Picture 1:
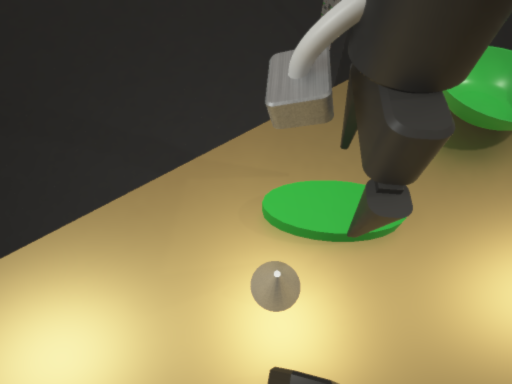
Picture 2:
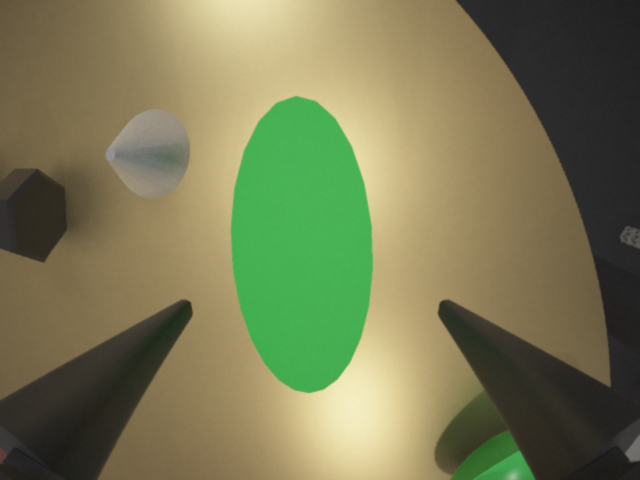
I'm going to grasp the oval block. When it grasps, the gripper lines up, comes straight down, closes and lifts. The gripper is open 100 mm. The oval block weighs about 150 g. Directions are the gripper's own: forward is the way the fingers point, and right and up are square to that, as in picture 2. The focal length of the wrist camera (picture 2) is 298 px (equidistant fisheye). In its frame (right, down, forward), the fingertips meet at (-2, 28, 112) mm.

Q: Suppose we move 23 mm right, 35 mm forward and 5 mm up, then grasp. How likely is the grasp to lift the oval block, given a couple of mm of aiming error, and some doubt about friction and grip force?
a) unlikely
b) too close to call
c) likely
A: a
